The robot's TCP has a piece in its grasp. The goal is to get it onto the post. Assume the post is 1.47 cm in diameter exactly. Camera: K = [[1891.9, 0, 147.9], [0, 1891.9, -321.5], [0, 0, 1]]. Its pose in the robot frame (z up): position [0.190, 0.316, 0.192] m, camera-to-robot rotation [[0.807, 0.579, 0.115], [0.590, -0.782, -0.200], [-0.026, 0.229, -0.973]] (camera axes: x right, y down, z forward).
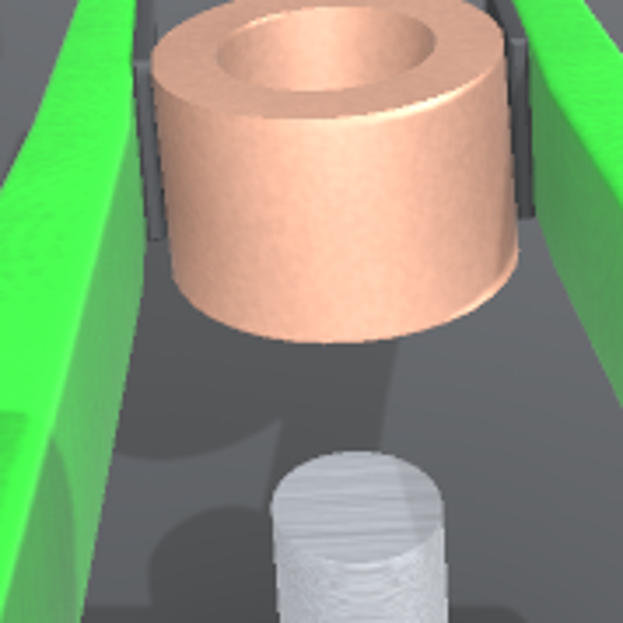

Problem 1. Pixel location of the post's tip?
[356, 505]
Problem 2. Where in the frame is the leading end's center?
[343, 254]
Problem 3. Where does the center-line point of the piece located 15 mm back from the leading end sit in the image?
[328, 85]
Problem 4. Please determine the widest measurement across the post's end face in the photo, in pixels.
171 px
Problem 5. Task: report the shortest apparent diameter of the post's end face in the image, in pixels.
111 px
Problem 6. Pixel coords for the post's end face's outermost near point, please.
[360, 563]
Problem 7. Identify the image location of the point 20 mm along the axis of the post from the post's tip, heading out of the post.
[343, 297]
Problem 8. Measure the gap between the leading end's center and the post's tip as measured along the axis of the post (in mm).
23 mm
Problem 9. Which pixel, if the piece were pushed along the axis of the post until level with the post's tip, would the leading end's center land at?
[358, 498]
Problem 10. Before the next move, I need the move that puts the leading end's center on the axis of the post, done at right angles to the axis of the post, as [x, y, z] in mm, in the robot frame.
[-0.2, -0.2, 0.9]
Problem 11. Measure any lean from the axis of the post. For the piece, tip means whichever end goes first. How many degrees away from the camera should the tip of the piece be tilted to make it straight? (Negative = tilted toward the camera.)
2.8°
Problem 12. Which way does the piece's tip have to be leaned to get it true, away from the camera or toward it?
Away
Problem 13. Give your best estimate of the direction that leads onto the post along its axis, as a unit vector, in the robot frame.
[0.65, -0.76, 0.00]
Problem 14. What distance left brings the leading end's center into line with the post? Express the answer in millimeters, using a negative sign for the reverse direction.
0
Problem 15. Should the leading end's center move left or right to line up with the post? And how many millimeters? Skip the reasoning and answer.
0 mm
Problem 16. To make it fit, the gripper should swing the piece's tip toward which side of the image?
Left
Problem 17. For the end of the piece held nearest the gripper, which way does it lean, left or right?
left
